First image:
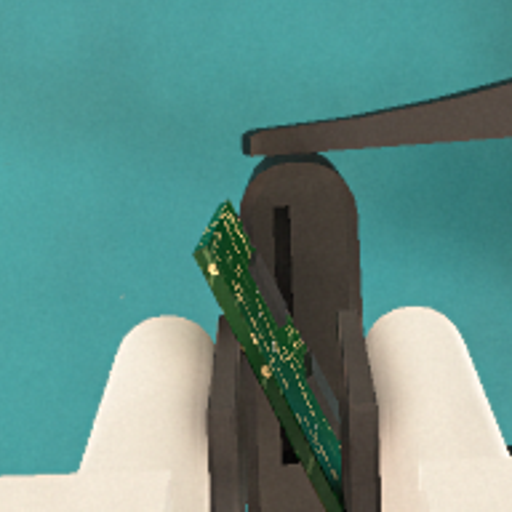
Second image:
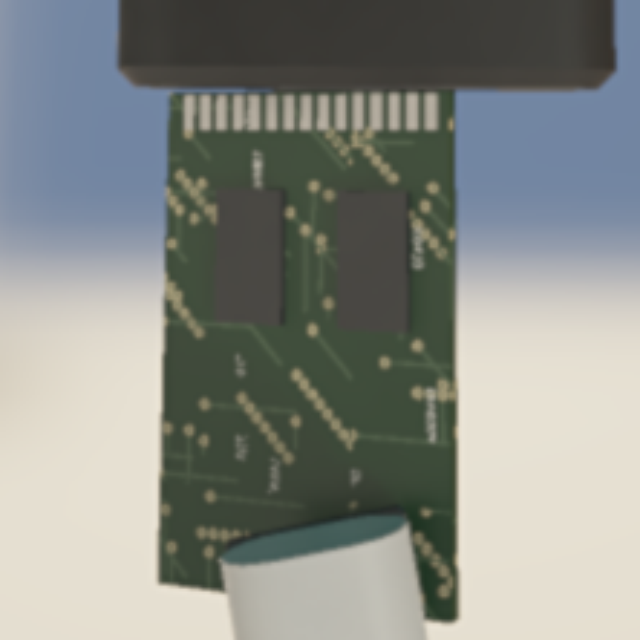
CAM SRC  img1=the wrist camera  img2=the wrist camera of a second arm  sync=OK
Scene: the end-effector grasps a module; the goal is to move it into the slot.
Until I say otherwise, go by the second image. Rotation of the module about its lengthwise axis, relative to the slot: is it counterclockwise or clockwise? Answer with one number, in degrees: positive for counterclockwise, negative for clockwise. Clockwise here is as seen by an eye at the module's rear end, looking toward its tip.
+27
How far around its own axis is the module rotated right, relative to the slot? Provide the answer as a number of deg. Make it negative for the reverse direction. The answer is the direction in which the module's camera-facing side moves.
-27
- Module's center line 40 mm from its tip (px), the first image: [280, 381]
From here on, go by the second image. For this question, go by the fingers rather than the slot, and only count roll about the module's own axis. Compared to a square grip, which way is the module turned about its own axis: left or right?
Left
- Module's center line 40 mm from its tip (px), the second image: [303, 498]
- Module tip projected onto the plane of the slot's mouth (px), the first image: [281, 309]
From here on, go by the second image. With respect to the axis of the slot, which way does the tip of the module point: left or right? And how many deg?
0°
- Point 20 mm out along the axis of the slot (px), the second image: [334, 289]
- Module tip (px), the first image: [281, 309]
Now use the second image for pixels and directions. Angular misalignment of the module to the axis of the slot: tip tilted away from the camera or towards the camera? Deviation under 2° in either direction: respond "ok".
ok
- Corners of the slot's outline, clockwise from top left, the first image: [272, 206], [289, 205], [298, 464], [281, 464]
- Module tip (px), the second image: [306, 91]
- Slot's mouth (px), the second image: [336, 89]
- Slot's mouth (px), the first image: [285, 332]
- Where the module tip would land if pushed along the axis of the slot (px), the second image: [306, 89]
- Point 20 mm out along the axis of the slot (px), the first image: [286, 366]
